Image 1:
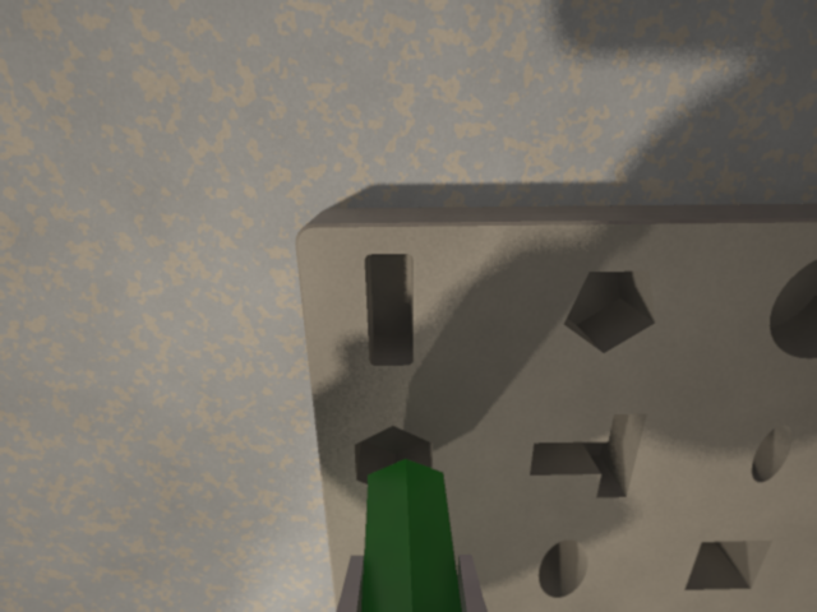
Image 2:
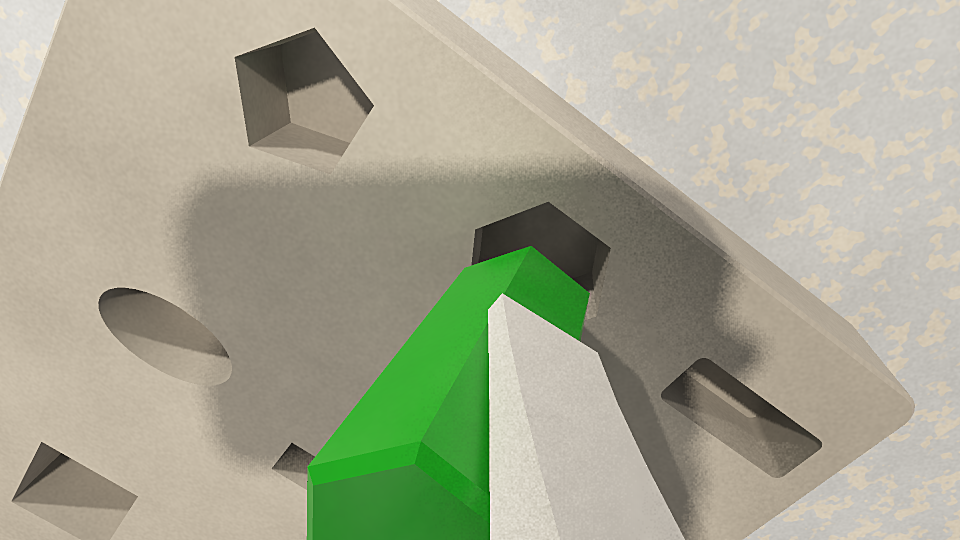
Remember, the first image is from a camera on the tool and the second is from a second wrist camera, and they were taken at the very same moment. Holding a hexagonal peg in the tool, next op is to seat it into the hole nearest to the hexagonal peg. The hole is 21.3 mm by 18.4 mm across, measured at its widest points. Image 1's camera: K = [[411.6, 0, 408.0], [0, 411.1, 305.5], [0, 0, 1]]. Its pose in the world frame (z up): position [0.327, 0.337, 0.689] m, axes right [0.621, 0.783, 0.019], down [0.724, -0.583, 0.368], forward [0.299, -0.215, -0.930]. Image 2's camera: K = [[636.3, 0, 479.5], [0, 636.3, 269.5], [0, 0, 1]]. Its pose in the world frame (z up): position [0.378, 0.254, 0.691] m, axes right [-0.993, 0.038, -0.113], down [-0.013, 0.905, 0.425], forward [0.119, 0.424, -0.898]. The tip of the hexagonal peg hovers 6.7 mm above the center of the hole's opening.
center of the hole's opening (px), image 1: [394, 462]
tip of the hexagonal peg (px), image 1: [405, 483]
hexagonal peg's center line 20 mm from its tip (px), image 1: [409, 580]
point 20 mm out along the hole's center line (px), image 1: [392, 537]
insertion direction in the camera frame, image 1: [-0.02, -0.37, 0.93]
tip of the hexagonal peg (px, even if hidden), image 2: [522, 310]
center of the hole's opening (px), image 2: [537, 273]
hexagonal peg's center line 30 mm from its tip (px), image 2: [458, 447]
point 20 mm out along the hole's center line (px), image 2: [531, 351]
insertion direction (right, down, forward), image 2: [0.11, -0.43, 0.90]
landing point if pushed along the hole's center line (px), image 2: [524, 287]
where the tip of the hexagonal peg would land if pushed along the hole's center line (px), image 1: [405, 462]
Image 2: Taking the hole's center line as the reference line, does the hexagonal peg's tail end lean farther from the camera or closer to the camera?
closer
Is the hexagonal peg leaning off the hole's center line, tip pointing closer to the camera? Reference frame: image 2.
no
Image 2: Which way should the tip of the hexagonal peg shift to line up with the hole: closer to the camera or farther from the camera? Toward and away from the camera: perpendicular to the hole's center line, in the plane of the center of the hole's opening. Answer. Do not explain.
closer
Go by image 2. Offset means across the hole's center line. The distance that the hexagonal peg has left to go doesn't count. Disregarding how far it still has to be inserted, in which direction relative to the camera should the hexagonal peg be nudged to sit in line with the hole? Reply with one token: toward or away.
toward
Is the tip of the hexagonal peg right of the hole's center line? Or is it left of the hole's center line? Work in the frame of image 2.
left
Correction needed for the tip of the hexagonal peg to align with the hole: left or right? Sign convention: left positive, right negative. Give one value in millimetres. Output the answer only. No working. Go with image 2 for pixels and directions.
-1.5
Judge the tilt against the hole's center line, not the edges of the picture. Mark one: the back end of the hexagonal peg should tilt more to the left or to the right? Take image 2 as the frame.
right
